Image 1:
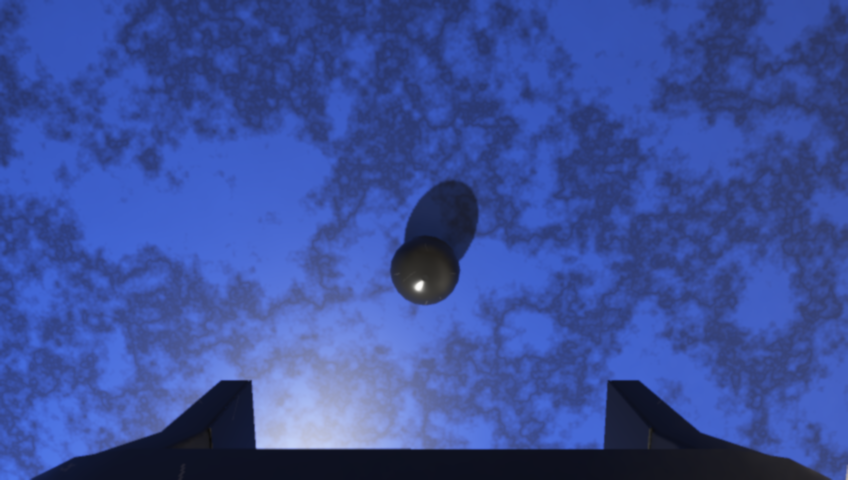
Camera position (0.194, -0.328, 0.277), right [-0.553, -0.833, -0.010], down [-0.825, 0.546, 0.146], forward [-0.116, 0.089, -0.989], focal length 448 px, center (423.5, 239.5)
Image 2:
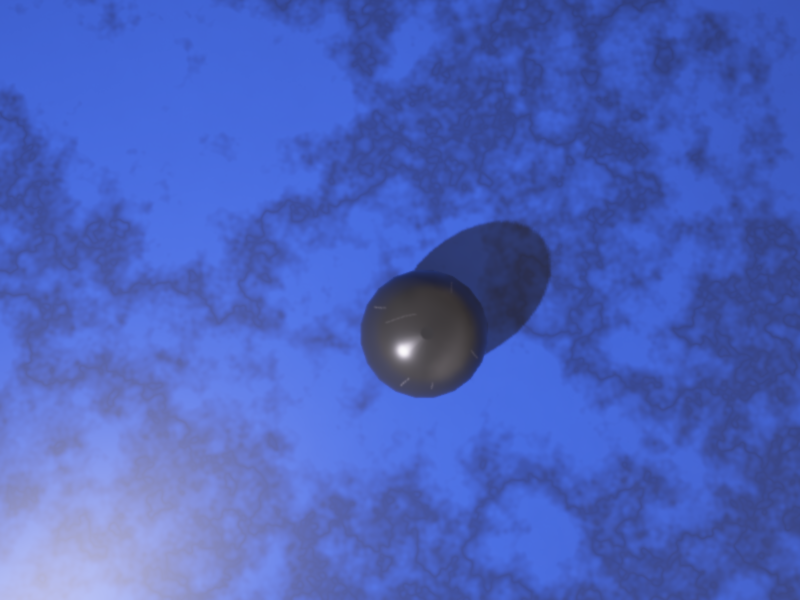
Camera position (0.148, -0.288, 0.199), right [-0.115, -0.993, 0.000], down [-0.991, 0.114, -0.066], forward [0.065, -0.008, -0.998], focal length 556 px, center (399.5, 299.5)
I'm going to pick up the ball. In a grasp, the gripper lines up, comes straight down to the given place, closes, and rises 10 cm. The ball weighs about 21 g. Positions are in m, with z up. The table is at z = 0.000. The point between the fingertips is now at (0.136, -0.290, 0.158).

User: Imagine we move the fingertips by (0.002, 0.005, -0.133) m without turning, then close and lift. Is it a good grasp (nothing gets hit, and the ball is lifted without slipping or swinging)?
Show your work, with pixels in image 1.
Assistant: Open fingertips: (333, 296) and (505, 295)
Their height above the table: 0.025 m
Way in: clear.
The fingers overlap it by 0.016 m from their tips.
Width at the pads: 0.038 m
Once gripped, the pads press on it about 15° from head-on.
Weight: about 21 g
Center of mass: (425, 270), 0.011 m horizontally from the middle of where it's gripped
The pads can hold that.
Answer: Yes

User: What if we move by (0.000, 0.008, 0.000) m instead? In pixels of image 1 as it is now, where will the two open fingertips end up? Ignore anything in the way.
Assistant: (231, 431) and (579, 431)

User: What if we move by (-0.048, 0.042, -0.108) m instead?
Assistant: (321, 418) and (504, 418)

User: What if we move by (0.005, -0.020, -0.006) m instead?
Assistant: (305, 356) and (646, 356)

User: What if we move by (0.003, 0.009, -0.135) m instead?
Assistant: (327, 296) and (499, 296)

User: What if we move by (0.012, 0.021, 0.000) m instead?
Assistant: (169, 420) and (518, 421)
